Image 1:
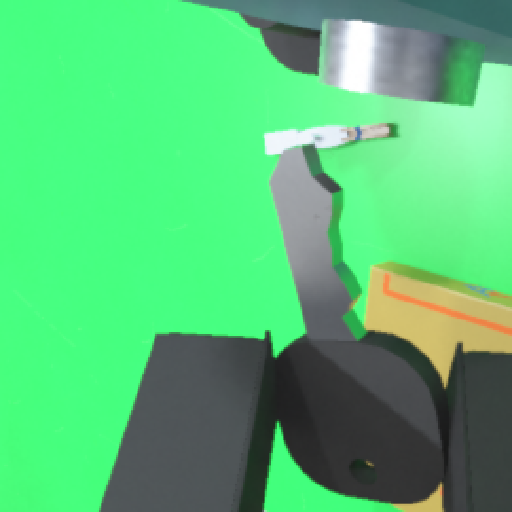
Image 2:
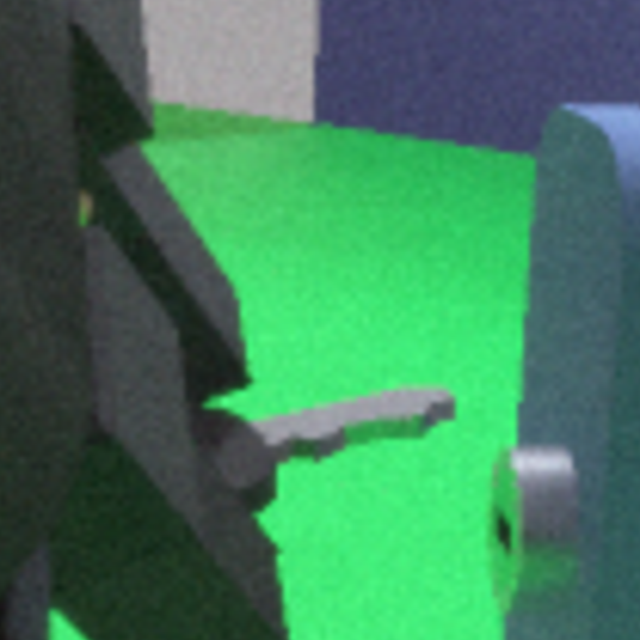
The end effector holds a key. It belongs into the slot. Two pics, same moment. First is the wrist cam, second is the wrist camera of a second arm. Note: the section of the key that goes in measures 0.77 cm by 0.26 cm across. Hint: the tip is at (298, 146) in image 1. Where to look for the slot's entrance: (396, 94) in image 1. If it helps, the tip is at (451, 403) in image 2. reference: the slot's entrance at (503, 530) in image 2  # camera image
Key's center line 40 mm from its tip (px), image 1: (369, 464)
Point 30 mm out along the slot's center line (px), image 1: (363, 333)
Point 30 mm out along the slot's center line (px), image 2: (220, 528)
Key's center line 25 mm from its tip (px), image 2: (227, 455)
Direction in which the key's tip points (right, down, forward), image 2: [0.91, -0.21, 0.36]
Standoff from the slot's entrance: 0.0059 m
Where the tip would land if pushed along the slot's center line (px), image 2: (506, 404)
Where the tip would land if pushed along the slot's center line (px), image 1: (303, 83)
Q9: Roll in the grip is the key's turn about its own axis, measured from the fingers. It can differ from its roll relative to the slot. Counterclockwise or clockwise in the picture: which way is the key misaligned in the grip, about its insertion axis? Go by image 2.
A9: counterclockwise
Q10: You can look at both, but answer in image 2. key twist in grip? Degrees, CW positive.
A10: -25°
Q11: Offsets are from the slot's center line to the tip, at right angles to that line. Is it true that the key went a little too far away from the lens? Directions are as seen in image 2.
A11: No
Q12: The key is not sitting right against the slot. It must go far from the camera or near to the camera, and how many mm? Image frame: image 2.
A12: Far from the camera, by 1.2 mm.
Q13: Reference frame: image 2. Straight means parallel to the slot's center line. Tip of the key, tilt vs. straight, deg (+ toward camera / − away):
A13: -12°
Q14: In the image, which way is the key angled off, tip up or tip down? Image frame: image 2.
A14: Tip up
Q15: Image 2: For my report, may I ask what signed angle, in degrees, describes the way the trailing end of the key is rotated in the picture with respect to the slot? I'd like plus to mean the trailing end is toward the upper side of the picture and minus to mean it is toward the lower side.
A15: -13°
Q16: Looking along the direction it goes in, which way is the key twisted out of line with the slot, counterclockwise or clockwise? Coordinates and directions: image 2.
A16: It's twisted 8° clockwise out of line.
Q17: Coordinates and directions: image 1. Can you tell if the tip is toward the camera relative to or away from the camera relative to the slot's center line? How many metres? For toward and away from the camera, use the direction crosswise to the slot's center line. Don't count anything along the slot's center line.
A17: Toward, 0.0092 m
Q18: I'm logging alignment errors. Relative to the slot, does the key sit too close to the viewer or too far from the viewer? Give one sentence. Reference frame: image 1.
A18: It sits too close to the viewer.
